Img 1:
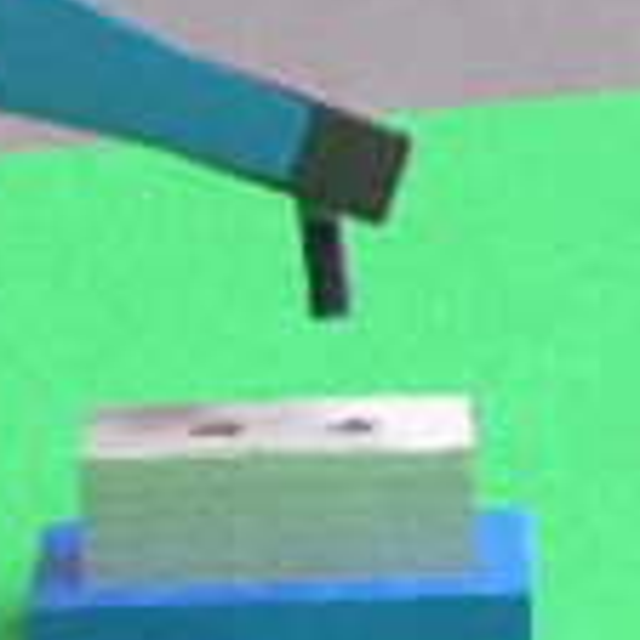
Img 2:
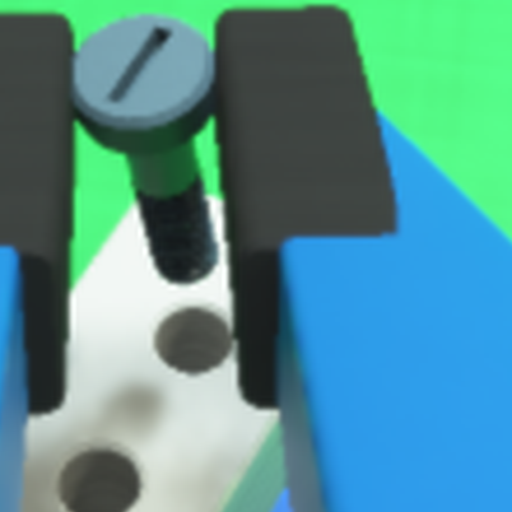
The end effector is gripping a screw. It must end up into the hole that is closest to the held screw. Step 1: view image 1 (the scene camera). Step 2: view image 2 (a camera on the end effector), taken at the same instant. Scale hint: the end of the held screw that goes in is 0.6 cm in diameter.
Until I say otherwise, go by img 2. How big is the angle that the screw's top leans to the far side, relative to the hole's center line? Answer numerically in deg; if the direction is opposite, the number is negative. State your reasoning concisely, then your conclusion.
If it were straight, the screw would be seen about 35° from end-on
It's seen about 35° from end-on
Its top leans 35 - 35 = 0°
Answer: 0
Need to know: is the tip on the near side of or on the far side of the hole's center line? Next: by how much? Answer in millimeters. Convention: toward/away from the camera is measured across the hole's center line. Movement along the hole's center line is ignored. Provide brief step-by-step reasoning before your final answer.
Img 2: tip at (186, 259), hole at (193, 337)
Img 1: tip at (331, 316), hole at (349, 424)
Let g be the gap along the axis, d the offset away from img 2's camera, and s the offset to the right in img 2
s ≈ -0.7 mm
In img 2 it looks 6.7 mm out along the axis: 0.55 g + 0.84 d = 6.7
In img 1 it looks 14.1 mm out along the axis: 0.96 g + 0.13 d - 0.25 s = 14.1
Solving: g = 14.7 mm, d = -1.7 mm
Answer: 1.7 mm to the near side
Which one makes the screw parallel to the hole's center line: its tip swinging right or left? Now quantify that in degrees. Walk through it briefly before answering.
Tip at (186, 259)
20 mm back along its center line: (151, 115)
If it were straight, that would be at (186, 111)
The difference has a component of 34.7 px left
At about 12.72 px/mm, that's 34.7 / 12.72 = 2.7 mm
Its top leans asin(2.7 / 20) = 8° that way, so its tip points right
Answer: 8° left
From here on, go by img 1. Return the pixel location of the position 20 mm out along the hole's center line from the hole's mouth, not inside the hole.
(342, 276)
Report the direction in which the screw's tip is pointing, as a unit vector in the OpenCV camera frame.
[0.08, 0.96, 0.26]
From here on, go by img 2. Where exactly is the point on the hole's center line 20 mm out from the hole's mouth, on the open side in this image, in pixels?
(194, 208)
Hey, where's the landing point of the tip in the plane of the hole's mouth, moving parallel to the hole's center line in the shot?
(186, 351)
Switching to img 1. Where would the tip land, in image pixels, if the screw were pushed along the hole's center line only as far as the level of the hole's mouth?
(336, 424)
